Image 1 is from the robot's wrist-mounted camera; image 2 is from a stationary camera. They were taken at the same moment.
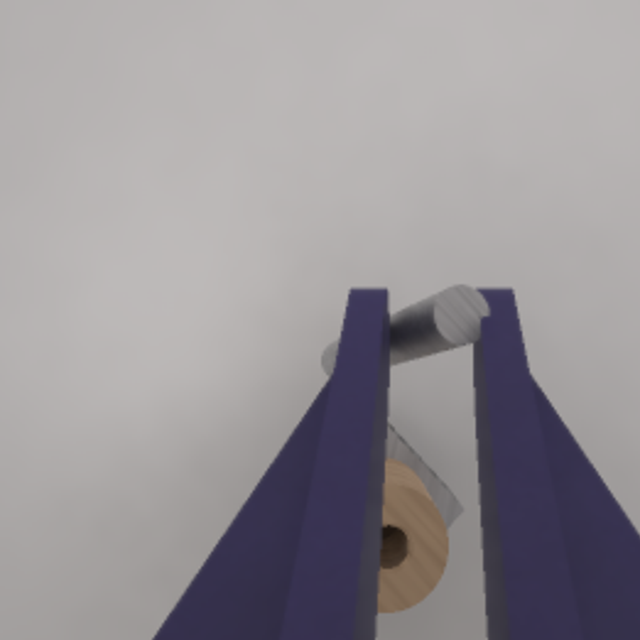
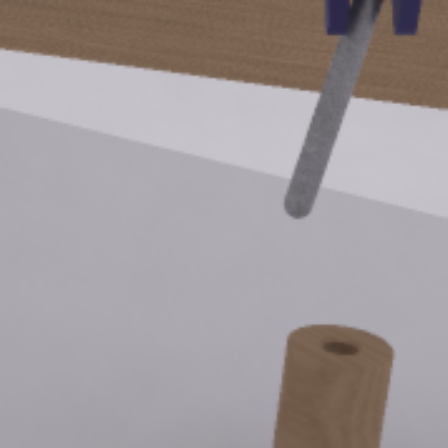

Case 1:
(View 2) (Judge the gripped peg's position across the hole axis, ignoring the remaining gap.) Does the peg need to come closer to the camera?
Yes.
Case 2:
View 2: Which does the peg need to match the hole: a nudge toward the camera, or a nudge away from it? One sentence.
It needs a nudge toward the camera.
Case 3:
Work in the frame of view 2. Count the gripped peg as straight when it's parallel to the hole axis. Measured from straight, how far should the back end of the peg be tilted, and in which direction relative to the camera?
9°, toward the camera
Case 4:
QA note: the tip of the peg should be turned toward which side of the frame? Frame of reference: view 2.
Right
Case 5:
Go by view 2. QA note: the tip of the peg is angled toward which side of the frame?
Left
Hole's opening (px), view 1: [388, 548]
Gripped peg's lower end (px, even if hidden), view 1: [336, 361]
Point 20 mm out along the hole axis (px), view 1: [400, 590]
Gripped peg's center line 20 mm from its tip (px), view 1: [373, 347]
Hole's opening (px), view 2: [340, 345]
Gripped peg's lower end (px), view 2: [293, 217]
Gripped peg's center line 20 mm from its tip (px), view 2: [329, 111]
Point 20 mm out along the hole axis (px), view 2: [357, 234]
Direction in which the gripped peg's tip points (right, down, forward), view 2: [-0.32, 0.93, 0.16]
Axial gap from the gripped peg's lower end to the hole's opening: 12.1 mm
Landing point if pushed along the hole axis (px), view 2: [285, 280]
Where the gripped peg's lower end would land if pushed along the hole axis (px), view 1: [334, 357]
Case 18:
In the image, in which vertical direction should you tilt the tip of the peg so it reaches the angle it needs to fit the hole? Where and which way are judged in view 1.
Up
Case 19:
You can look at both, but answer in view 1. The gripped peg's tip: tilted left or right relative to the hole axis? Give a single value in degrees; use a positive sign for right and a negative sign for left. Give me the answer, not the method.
-12
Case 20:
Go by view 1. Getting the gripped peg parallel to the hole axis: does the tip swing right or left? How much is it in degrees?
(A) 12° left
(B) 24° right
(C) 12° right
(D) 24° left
C
